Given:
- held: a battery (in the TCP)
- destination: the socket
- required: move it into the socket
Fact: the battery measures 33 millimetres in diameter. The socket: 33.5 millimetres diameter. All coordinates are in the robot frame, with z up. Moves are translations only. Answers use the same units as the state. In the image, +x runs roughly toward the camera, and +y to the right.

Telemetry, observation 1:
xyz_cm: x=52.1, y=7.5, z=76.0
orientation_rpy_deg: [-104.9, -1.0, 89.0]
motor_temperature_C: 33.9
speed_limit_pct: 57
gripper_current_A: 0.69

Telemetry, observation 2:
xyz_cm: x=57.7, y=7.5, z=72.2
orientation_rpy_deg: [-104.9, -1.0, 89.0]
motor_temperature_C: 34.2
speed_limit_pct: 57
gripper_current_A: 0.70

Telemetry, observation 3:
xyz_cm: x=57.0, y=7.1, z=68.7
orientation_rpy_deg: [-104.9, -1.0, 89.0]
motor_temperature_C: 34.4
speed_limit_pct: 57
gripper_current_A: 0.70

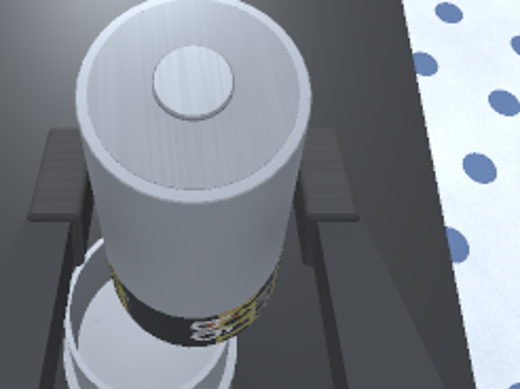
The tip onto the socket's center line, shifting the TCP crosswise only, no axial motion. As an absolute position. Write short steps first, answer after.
Now at x=57.0, y=7.1, z=68.7
Move by x=0.1, y=-0.9, z=0.0
x: 57.0 + 0.1 = 57.1
y: 7.1 - 0.9 = 6.2
z: 68.7 + 0.0 = 68.7
So: x=57.1, y=6.2, z=68.7

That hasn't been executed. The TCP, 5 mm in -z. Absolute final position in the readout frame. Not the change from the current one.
x=57.0, y=7.1, z=68.2

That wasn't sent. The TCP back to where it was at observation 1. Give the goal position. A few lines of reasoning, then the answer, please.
Now at x=57.0, y=7.1, z=68.7
Move by x=-4.9, y=0.4, z=7.3
x: 57.0 - 4.9 = 52.1
y: 7.1 + 0.4 = 7.5
z: 68.7 + 7.3 = 76.0
So: x=52.1, y=7.5, z=76.0
